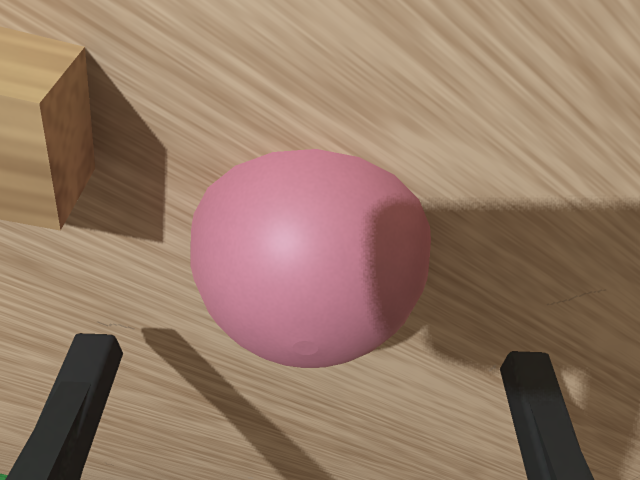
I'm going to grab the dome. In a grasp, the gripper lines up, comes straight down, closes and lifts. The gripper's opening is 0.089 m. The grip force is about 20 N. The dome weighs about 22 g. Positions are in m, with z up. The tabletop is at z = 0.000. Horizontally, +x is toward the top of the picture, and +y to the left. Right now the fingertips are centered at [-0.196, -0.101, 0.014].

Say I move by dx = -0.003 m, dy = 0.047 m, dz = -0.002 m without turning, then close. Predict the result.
A finger hits the dome on the way in.
